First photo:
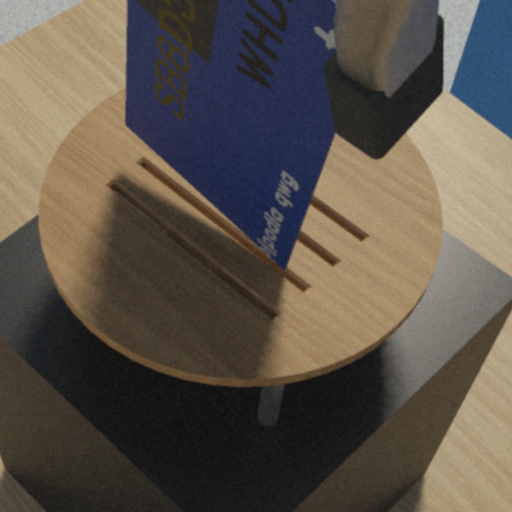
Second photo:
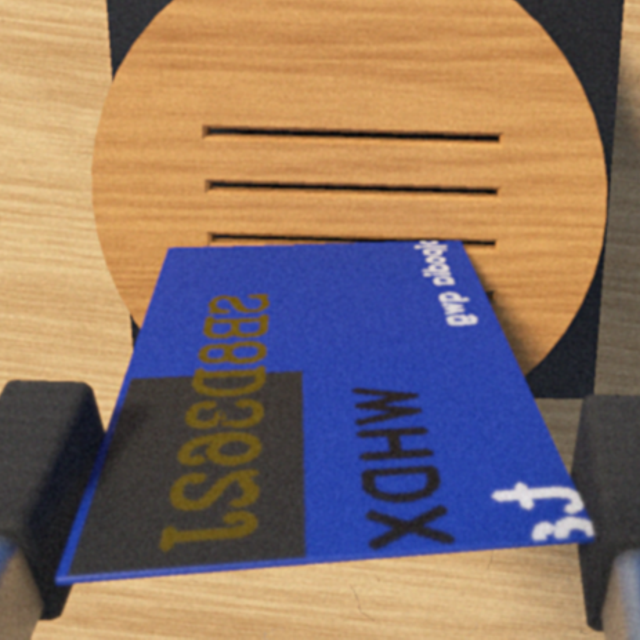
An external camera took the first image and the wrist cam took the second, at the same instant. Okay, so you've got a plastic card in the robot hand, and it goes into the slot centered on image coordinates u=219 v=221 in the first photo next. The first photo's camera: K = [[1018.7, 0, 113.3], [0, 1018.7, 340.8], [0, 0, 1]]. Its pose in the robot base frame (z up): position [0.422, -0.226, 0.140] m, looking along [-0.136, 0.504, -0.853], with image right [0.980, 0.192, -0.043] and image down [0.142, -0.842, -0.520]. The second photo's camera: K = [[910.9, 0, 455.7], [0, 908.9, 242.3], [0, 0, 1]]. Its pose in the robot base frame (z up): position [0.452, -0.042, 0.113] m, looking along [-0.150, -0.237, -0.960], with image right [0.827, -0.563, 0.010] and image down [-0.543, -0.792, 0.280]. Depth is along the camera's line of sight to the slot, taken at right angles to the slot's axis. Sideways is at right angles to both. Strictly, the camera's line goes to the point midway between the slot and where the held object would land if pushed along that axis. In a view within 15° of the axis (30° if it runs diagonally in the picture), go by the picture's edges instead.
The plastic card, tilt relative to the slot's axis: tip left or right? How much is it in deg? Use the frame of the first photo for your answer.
left, 3°

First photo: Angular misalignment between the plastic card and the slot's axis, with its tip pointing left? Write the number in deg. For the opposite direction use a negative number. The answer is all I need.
+3

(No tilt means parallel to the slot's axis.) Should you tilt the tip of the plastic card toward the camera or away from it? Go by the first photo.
toward

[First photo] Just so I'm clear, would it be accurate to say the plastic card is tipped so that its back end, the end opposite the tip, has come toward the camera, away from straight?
Yes

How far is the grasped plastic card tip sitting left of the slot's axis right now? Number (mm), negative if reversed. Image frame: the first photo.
+4.3

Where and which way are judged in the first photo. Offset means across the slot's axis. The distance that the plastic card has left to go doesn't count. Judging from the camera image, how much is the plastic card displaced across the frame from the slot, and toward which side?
4.3 mm toward the left

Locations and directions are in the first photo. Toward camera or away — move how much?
4.5 mm toward the camera.

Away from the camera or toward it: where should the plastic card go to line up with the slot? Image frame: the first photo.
Toward it
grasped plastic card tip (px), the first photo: (203, 194)
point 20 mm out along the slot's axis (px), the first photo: (223, 166)
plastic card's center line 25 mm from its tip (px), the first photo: (212, 137)
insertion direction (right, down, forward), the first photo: [0.04, 0.52, 0.85]
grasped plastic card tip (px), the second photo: (318, 245)
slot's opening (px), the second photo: (353, 242)
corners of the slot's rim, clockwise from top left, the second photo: (214, 235), (492, 242), (492, 250), (214, 243)
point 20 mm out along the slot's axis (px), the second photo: (342, 275)
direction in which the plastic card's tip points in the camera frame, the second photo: [-0.16, -0.37, 0.92]
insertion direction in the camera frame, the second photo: [-0.01, -0.28, 0.96]
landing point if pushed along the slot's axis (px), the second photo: (321, 239)
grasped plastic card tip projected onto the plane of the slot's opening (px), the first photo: (202, 206)
